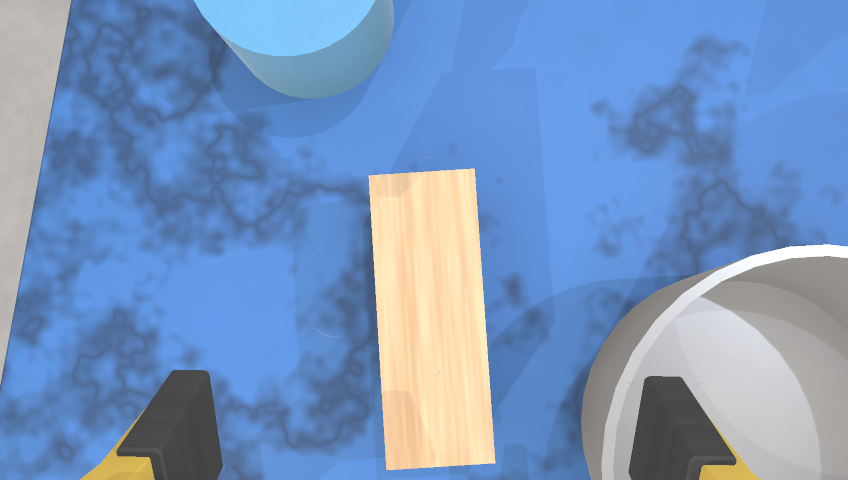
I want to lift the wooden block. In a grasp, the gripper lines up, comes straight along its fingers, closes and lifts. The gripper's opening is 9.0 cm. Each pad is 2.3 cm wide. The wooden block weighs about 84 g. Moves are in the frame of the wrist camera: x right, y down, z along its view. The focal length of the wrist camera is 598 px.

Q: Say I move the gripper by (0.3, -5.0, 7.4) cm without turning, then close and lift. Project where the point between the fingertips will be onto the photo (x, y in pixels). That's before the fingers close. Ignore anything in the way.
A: (434, 208)

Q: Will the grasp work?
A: Yes.

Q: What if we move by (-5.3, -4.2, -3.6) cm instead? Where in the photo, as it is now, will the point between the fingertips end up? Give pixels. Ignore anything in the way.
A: (82, 225)
